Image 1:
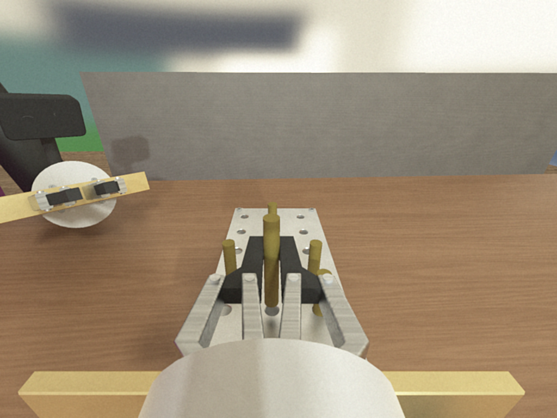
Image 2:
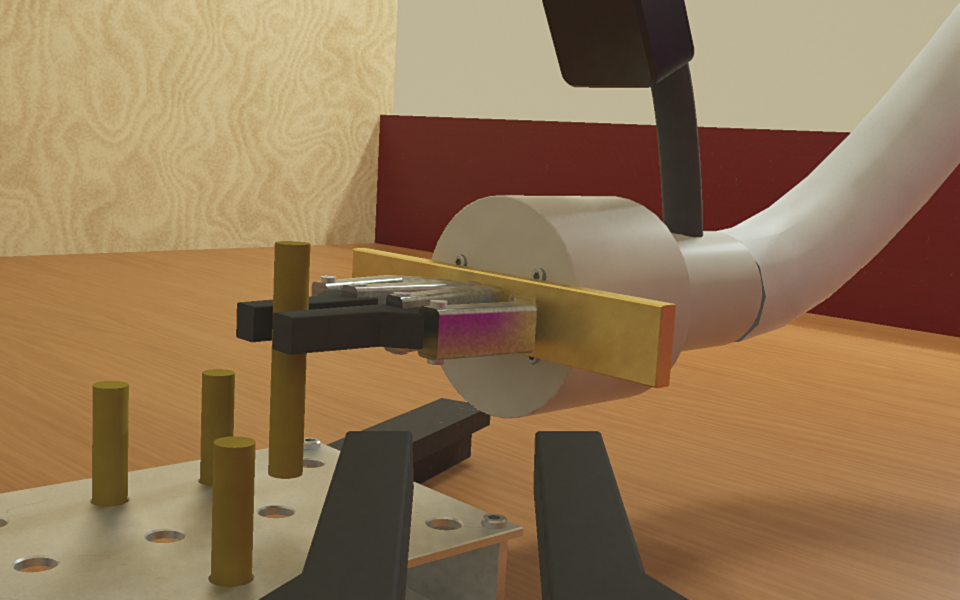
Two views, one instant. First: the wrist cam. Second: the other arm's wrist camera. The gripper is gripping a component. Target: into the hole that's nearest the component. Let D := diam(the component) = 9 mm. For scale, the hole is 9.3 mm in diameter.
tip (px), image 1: [271, 301]
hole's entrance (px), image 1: [272, 309]
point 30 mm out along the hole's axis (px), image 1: [272, 275]
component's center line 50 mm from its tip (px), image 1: [271, 235]
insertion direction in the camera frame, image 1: [0.00, 0.89, 0.45]
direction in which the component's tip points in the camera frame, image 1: [0.00, 0.89, 0.45]
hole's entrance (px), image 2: [276, 511]
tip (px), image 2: [285, 473]
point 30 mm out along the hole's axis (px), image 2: [279, 400]
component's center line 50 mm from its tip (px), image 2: [291, 285]
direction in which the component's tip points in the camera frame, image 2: [-0.06, 0.99, 0.14]
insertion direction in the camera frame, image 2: [-0.06, 0.99, 0.14]
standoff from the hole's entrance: 10.1 mm
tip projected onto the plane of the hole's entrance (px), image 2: [284, 510]
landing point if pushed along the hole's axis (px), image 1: [271, 312]

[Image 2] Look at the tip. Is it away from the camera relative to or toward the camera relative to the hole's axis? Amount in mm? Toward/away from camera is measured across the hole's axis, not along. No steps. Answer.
away, 1.0 mm
